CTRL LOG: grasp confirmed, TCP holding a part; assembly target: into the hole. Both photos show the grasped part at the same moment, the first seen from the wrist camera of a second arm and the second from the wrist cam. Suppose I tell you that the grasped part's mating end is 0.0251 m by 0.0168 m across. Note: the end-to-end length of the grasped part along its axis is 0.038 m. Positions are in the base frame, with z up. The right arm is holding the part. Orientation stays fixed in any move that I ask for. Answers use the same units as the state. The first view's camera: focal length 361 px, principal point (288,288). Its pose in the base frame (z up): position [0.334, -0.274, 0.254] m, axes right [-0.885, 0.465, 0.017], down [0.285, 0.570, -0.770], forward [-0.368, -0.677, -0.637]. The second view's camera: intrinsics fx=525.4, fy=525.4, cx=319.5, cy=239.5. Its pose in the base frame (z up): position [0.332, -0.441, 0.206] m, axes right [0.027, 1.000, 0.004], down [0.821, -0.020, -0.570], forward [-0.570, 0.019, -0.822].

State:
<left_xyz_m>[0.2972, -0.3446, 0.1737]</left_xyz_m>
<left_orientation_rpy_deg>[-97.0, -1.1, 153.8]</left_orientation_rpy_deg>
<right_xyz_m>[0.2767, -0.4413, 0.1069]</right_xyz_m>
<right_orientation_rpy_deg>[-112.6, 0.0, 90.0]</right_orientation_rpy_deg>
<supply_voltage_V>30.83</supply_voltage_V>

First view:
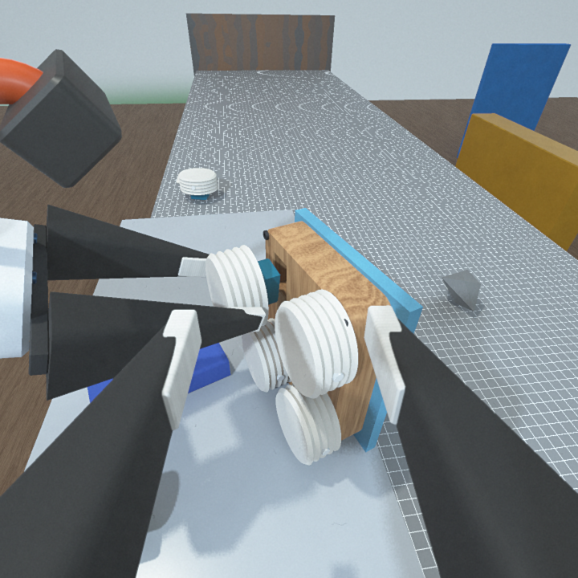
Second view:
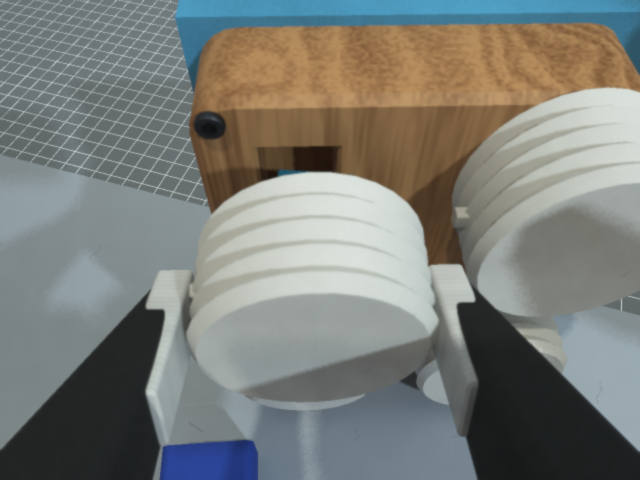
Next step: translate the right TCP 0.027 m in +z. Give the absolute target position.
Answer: [0.2767, -0.4413, 0.1339]
